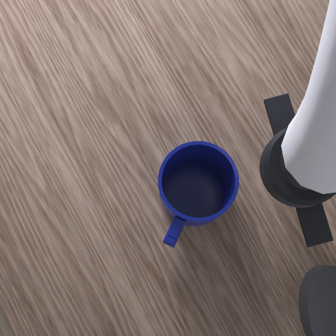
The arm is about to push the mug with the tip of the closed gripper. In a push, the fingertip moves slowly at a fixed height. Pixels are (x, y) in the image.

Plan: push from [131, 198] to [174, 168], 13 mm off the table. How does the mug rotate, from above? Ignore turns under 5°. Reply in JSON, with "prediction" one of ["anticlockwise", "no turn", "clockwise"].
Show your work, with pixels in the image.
In the image, it goes mostly right.
The center of mass is at [193, 192].
The push's line passes above the center of mass.
Pushing right, above the center of mass, turns it clockwise.
Answer: {"prediction": "clockwise"}
